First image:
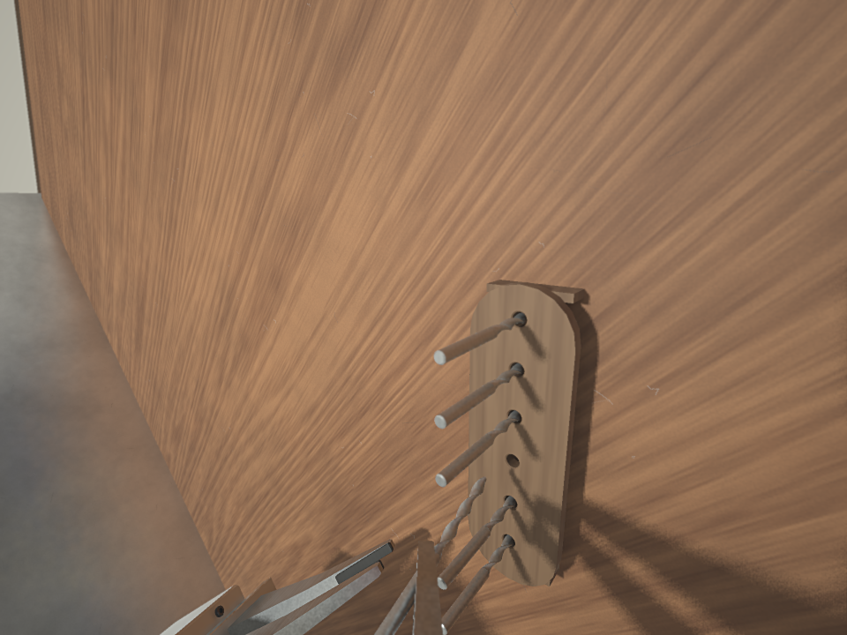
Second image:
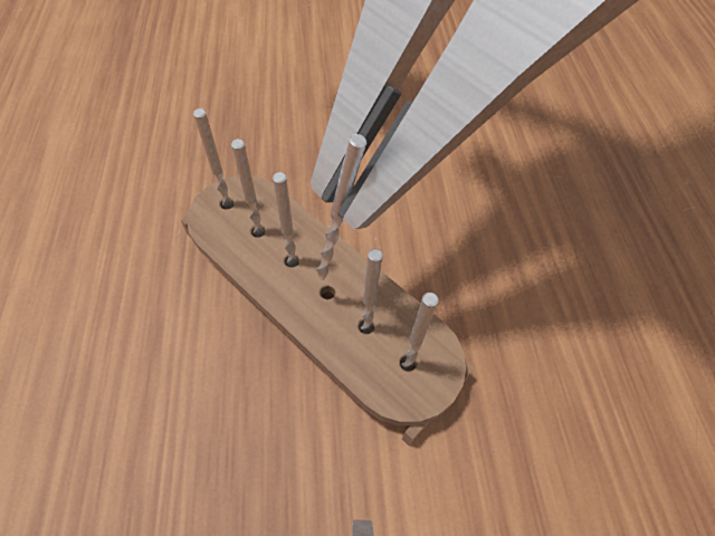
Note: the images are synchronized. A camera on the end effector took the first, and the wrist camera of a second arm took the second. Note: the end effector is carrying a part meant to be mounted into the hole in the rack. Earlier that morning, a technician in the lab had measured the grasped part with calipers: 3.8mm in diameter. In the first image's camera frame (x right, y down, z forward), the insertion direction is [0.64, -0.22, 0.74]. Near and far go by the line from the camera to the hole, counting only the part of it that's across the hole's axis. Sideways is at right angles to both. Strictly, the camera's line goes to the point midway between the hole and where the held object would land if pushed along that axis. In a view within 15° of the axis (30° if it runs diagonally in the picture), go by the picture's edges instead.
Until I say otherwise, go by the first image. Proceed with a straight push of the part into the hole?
Not yet. Tilt the part's tail end 9 deg to the left and 2 deg toward the viewer, pivoting on its leading end. Move the part 2.3 mm to the right and 1.8 mm toward the viewer. Then push it straight in.
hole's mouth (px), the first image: (512,461)
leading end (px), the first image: (483,480)
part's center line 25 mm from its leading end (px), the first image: (447,536)
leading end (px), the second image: (320,275)
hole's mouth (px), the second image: (327,292)
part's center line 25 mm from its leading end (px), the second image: (333,228)
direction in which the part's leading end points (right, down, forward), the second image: [-0.20, 0.51, 0.84]
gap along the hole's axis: 15.0 mm
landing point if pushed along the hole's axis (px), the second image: (322,298)
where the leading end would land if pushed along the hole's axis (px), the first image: (505,459)
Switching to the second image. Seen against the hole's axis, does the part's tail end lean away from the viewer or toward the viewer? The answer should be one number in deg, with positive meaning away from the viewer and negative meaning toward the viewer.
-1
